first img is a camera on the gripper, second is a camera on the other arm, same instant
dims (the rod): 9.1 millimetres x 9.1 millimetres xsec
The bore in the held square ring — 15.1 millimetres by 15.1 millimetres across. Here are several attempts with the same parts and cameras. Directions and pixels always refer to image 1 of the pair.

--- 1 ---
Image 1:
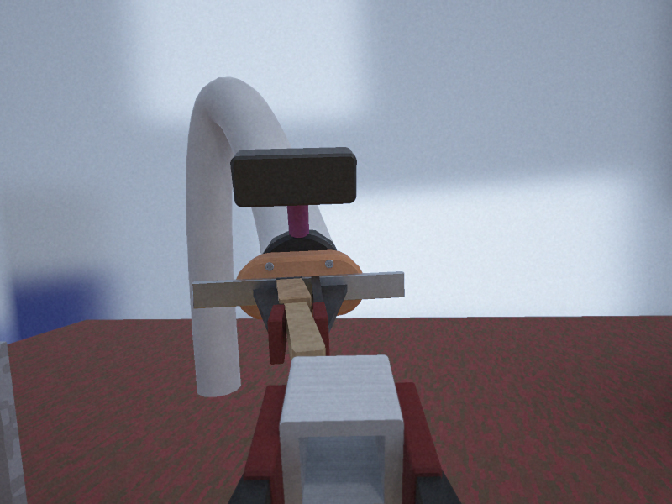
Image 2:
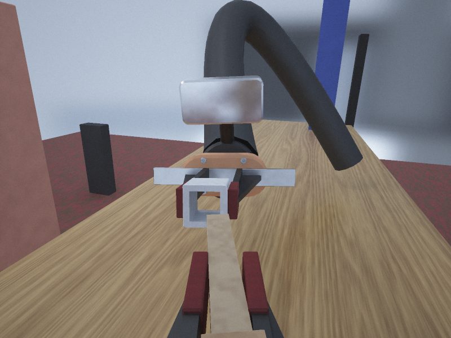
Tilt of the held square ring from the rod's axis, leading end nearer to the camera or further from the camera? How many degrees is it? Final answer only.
nearer, 8 deg
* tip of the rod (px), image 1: (309, 364)
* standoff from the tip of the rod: 18.9 mm

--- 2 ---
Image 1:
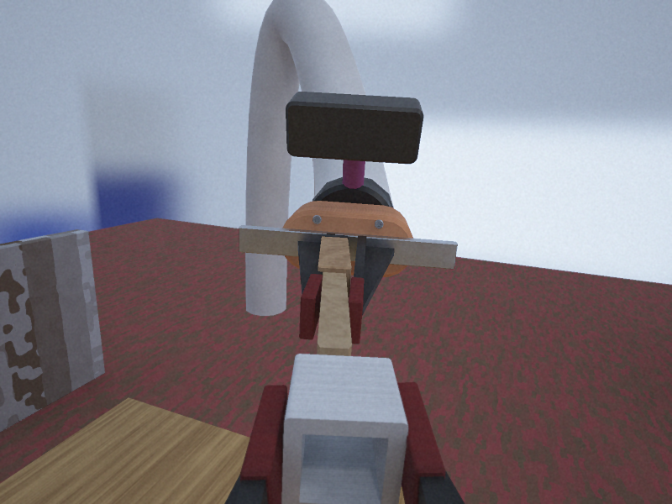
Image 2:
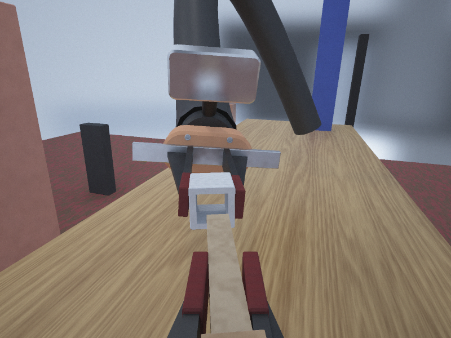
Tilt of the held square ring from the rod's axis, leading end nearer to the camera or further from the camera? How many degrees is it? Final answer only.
0 deg
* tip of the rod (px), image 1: (333, 360)
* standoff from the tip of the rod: 14.7 mm
